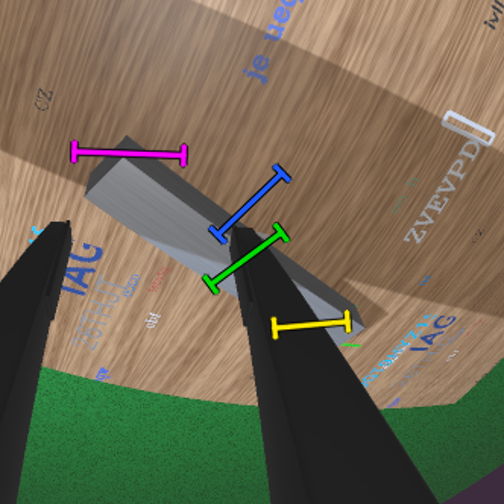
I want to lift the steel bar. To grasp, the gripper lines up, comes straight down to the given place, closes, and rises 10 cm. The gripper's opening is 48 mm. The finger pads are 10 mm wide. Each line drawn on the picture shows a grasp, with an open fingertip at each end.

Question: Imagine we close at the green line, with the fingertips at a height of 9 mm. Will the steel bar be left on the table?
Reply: No
